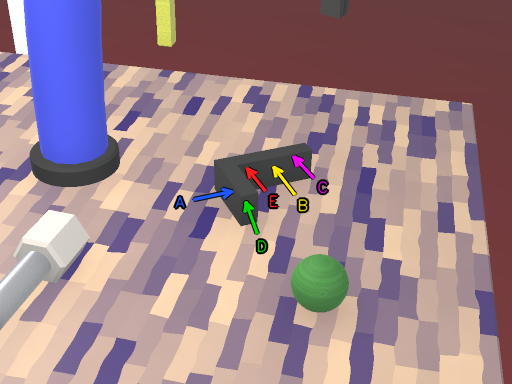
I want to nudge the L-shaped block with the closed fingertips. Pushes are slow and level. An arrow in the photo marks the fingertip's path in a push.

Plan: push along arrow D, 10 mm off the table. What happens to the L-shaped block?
It slides, and turns clockwise by about 10° (seen from above).
